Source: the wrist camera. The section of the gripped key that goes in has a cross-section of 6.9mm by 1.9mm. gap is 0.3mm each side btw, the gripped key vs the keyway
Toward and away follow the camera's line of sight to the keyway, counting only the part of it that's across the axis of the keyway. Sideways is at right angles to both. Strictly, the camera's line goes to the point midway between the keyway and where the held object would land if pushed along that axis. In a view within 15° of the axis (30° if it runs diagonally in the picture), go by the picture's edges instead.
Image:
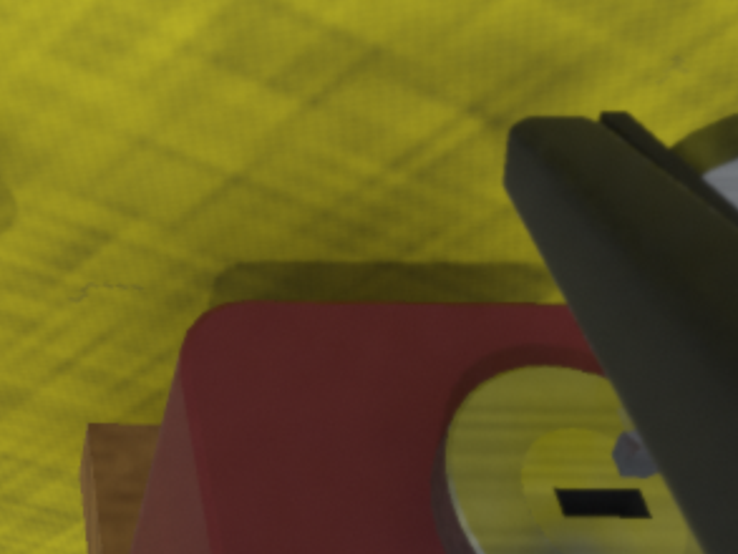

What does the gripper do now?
It's lined up and straight, so guide it straight in.
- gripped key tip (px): [628, 466]
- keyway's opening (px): [602, 503]
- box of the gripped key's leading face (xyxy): [611, 454, 646, 477]
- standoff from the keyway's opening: 6.7 mm
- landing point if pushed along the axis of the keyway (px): [602, 502]
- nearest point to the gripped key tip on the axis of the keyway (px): [628, 467]
